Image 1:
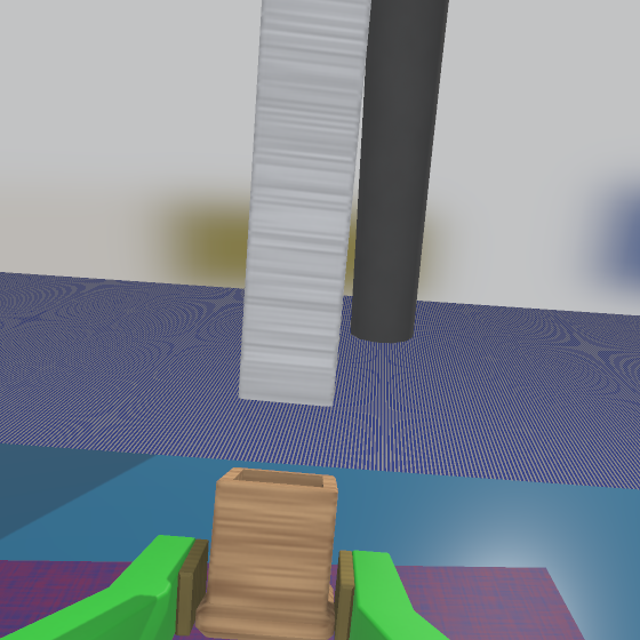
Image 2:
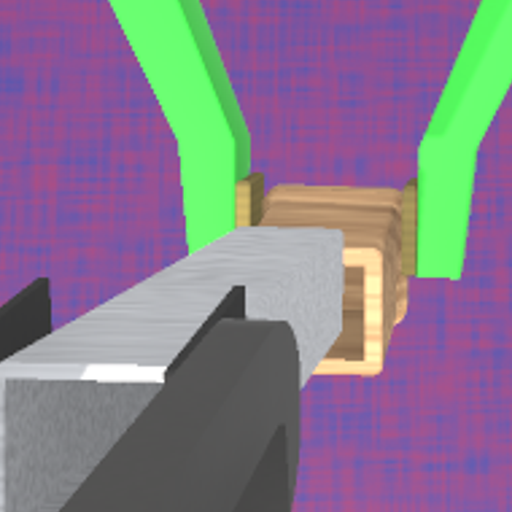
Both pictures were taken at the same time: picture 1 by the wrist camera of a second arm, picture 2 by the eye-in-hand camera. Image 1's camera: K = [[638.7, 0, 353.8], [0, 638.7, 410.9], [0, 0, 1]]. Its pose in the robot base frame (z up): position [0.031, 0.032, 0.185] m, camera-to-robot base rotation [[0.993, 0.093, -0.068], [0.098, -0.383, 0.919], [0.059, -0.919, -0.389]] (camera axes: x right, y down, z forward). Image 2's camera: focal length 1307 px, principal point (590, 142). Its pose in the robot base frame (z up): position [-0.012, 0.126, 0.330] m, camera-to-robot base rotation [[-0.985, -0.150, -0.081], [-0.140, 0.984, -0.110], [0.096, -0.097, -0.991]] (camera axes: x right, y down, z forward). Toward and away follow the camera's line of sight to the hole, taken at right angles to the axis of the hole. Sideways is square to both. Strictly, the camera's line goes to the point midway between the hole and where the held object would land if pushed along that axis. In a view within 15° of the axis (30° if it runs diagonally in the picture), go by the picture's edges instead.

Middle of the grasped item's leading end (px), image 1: (288, 392)
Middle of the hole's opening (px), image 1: (281, 477)
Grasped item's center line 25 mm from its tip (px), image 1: (300, 239)
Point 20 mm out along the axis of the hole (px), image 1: (290, 371)
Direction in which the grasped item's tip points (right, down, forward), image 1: [-0.10, 0.97, 0.24]
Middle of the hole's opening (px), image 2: (312, 312)
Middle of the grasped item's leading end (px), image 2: (288, 281)
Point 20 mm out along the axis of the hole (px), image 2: (288, 370)
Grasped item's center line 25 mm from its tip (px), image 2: (249, 316)
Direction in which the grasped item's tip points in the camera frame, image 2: [-0.05, -0.06, 1.00]
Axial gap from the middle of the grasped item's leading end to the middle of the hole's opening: 16.0 mm
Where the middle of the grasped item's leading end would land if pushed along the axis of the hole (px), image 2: (308, 241)
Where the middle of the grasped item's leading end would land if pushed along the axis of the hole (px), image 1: (280, 486)

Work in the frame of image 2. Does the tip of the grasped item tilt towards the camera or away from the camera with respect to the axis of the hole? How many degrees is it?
12° away

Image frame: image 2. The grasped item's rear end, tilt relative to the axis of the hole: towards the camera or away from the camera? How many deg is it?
12° towards

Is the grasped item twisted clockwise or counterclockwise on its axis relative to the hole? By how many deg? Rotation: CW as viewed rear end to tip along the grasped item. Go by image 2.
0°

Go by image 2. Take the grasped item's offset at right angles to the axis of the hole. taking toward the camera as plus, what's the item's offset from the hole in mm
+10.4 mm

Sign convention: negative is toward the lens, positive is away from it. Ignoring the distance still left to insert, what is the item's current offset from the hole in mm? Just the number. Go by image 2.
-10.4

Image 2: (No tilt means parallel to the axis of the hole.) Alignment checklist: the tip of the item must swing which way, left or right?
left

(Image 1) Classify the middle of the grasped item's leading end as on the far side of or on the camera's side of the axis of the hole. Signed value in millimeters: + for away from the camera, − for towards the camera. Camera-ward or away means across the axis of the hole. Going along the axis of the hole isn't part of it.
-11.5

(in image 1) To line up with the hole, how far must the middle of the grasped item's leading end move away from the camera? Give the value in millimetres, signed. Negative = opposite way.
11.5
